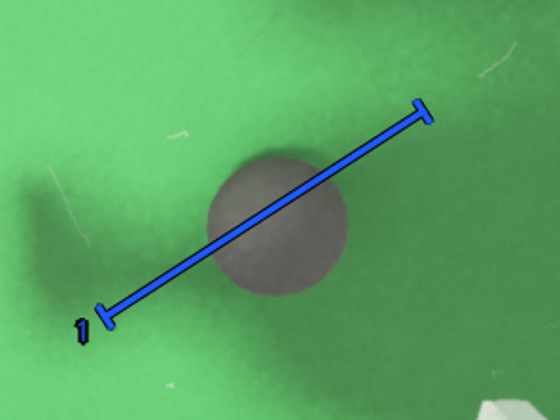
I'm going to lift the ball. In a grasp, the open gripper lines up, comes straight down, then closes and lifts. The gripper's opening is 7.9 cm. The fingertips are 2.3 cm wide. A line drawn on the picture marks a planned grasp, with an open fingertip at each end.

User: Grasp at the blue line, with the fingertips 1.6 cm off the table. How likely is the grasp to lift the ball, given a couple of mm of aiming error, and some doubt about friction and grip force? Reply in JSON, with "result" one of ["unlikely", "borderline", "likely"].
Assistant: {"result": "likely"}
